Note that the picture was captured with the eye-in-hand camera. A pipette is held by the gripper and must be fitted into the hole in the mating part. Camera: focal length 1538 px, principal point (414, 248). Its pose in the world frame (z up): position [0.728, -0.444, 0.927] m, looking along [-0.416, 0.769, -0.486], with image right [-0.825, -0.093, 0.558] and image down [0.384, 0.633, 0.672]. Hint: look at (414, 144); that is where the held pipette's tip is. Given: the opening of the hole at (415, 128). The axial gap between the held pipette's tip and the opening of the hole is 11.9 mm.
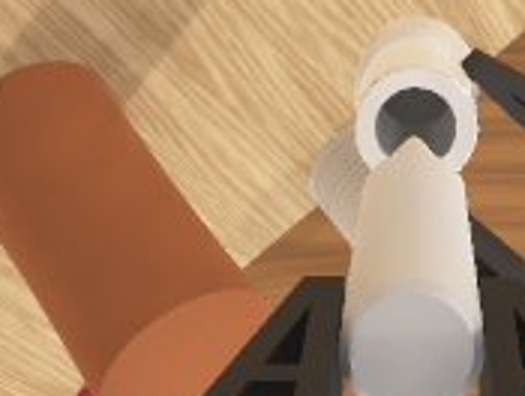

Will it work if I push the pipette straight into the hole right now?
Yes. It's lined up and straight, so slide it straight in.
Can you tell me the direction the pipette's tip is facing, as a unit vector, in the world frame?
[-0.50, 0.58, -0.64]
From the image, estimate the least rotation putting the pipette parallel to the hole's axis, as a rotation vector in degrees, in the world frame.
[0, 0, 0]
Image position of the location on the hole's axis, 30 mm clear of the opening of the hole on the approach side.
(415, 167)
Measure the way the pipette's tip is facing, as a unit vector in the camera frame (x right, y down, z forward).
[0.00, -0.25, 0.97]
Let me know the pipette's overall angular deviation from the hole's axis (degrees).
0.0
